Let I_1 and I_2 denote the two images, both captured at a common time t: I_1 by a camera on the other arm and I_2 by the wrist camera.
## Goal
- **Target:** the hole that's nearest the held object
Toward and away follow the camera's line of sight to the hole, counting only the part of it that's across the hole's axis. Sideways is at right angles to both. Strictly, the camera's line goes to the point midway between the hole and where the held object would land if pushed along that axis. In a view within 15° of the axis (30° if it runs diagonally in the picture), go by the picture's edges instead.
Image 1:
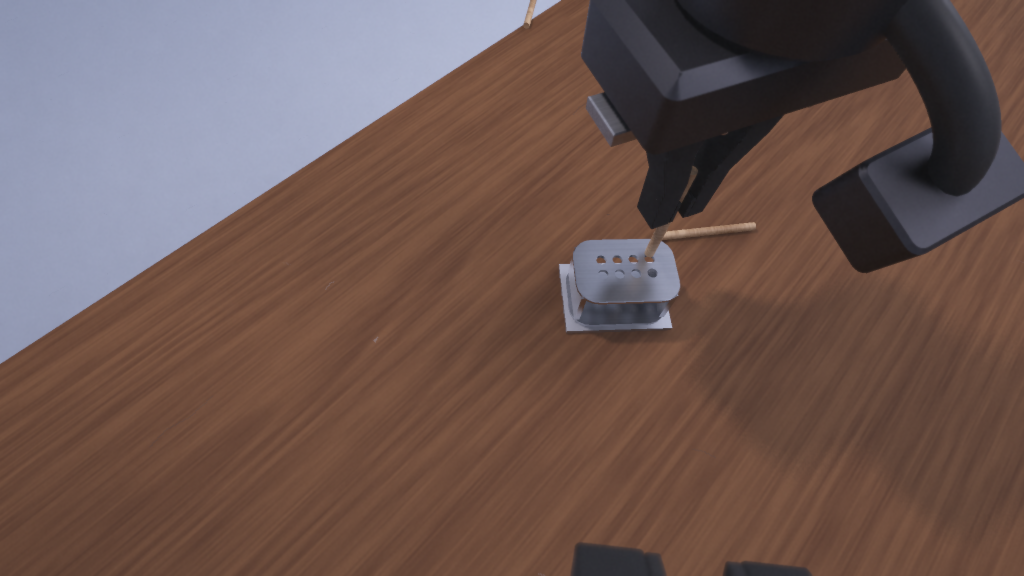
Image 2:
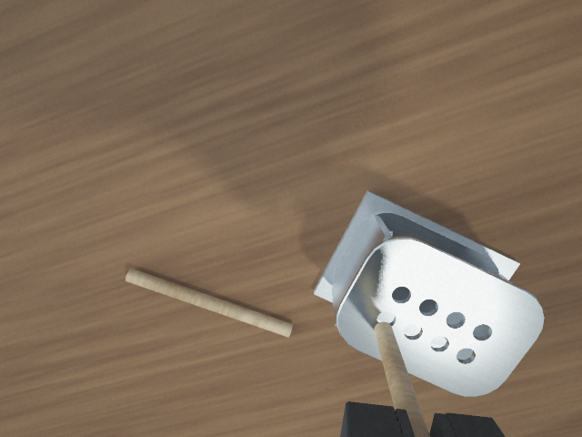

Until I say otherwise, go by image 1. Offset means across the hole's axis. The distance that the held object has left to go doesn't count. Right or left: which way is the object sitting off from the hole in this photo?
left

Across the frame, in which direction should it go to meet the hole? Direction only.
right

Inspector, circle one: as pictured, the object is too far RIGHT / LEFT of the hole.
Left

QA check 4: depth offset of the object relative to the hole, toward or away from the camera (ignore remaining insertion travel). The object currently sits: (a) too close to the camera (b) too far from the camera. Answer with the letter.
b
